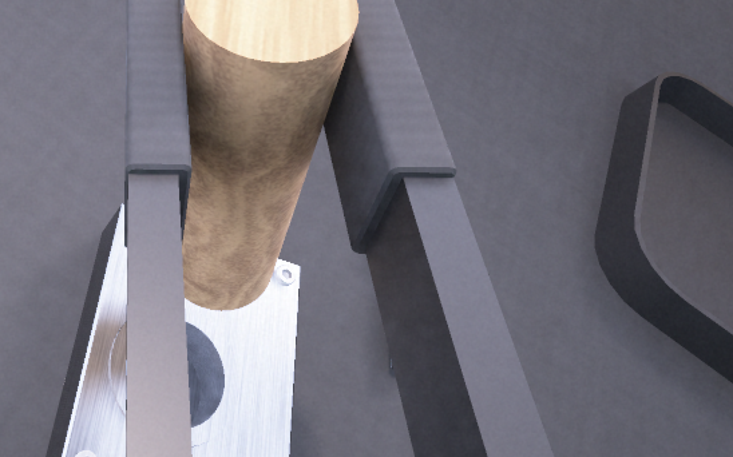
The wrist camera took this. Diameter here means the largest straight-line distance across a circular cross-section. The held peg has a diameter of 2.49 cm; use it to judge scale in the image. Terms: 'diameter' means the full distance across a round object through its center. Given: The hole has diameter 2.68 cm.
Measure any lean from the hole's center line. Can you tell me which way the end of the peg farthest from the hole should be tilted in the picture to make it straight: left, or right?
Right

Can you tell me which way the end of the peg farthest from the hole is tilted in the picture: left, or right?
Left

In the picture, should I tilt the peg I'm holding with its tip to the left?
Yes

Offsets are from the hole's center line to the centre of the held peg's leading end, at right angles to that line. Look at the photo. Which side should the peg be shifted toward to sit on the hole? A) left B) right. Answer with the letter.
B

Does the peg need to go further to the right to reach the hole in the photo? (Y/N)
Y

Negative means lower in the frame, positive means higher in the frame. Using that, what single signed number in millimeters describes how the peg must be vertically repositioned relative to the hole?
-15.7 mm

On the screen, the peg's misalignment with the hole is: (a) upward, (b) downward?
(a) upward

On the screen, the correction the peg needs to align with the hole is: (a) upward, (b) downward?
(b) downward

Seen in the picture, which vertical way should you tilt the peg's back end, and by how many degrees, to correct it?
Down, 6.6°
